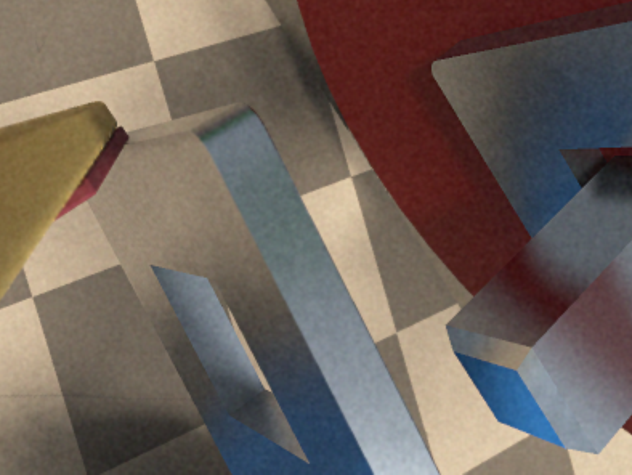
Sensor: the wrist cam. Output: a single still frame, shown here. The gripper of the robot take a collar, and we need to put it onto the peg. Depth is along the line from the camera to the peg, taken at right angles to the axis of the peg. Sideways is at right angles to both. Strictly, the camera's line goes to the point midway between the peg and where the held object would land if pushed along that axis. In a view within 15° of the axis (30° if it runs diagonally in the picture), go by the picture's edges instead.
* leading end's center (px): (262, 327)
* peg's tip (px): (506, 397)
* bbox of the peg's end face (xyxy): [452, 351, 565, 448]
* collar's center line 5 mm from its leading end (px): (230, 349)
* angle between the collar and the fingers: 63°
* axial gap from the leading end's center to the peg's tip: 14.7 mm
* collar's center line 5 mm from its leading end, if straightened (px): (232, 353)
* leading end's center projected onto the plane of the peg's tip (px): (343, 255)
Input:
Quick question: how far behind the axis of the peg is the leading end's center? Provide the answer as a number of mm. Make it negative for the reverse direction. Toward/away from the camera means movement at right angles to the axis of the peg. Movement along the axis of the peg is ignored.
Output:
6.5
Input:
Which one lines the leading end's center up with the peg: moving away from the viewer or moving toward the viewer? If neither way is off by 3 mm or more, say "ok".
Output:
toward
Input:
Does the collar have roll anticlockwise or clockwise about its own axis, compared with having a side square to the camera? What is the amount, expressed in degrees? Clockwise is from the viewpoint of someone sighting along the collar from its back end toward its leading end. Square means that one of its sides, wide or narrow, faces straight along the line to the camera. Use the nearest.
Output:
clockwise, 20°
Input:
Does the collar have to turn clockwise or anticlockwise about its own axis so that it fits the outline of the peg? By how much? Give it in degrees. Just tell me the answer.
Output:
clockwise, 1°
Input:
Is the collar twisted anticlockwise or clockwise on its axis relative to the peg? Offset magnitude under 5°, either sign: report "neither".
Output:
neither
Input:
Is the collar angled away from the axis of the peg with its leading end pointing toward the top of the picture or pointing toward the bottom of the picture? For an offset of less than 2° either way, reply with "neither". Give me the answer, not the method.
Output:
down
